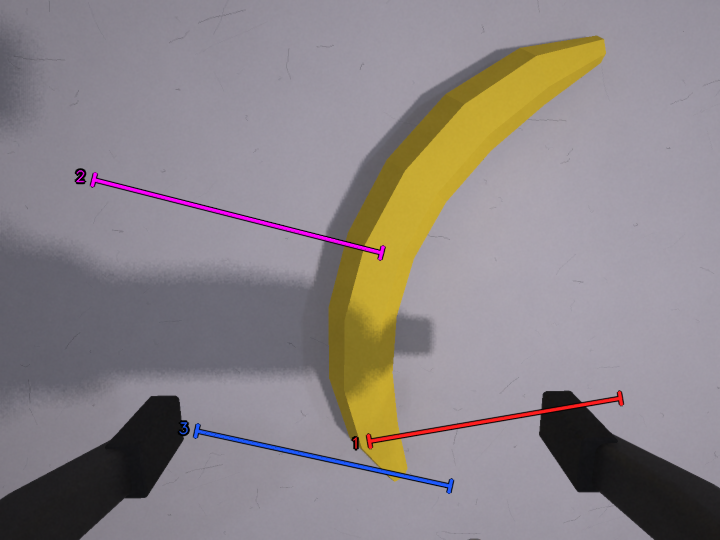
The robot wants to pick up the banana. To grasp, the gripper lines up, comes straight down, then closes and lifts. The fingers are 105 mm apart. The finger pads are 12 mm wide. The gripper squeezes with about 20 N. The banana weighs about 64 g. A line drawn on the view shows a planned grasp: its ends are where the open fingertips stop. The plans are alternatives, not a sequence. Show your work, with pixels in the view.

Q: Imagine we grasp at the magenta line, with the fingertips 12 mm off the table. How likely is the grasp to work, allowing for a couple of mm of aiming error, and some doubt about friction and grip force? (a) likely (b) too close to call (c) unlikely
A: Open fingertips: (93, 179) and (381, 252)
Way in: a finger hits the banana at (386, 252).
Answer: c

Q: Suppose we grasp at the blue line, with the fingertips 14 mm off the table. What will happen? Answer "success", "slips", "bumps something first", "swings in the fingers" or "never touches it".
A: Open fingertips: (196, 430) and (450, 486)
Way in: clear.
The fingers overlap it by 1 mm from their tips.
They meet a corner or a slope.
That's too steep for friction to hold.
Answer: slips
